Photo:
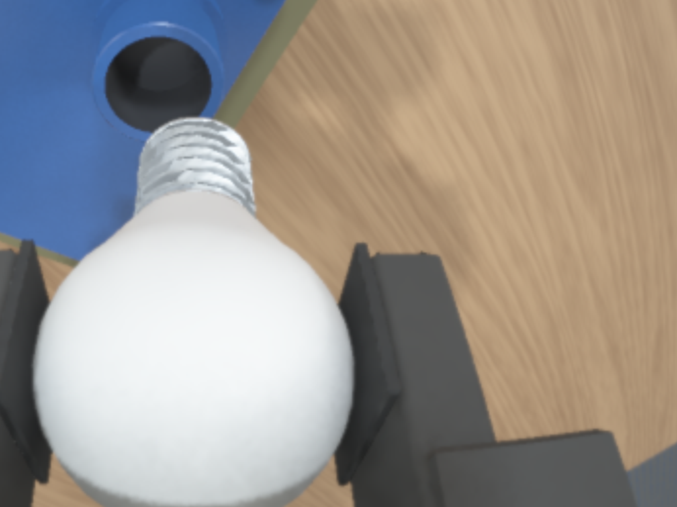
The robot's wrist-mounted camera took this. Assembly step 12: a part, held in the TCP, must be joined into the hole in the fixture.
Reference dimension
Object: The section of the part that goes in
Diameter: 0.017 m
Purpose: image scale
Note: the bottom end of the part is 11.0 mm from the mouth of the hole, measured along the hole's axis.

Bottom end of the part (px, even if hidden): [195, 159]
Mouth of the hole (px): [158, 86]
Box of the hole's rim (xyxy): [104, 36, 211, 133]
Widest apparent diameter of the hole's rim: 108 px
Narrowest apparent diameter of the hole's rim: 96 px
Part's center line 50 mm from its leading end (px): [193, 477]
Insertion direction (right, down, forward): [-0.07, -0.64, 0.77]
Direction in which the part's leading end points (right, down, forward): [-0.02, -0.73, 0.69]
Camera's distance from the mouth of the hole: 10.0 cm
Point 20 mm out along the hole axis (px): [156, 149]
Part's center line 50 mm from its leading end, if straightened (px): [220, 450]
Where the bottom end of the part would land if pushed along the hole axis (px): [192, 125]

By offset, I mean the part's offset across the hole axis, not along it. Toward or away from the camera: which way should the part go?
Toward the camera

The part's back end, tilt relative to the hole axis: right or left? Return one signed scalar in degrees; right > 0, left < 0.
-3.0

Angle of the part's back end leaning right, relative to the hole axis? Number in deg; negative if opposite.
-3.0

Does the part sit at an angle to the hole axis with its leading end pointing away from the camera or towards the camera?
Towards

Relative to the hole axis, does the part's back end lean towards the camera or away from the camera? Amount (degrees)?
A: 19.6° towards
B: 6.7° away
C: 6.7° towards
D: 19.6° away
B
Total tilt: 7.4°
